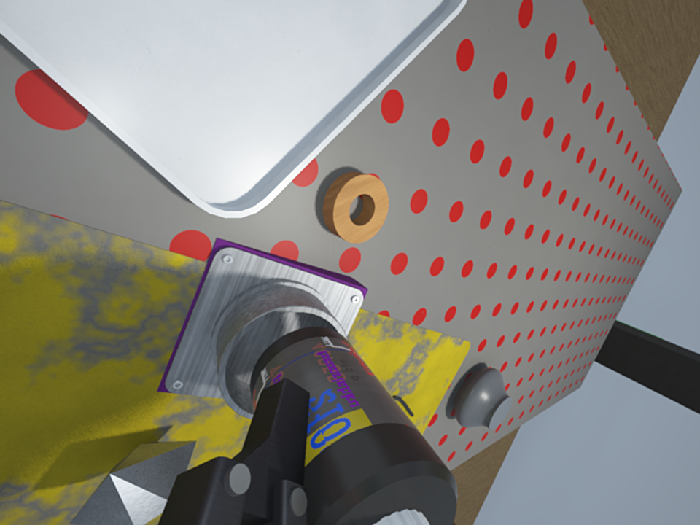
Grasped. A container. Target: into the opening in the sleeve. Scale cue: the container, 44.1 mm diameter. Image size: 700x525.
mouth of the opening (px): (289,366)
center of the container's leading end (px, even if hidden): (304,372)
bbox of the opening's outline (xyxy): [225, 312, 344, 417]
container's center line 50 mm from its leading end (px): (354,479)
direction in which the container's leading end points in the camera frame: [-0.40, -0.29, 0.87]
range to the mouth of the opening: 14.5 cm
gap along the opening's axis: 7.3 mm
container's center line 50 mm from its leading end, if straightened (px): (354,479)
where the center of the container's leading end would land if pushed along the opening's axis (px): (300,362)
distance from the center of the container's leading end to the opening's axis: 4.9 mm
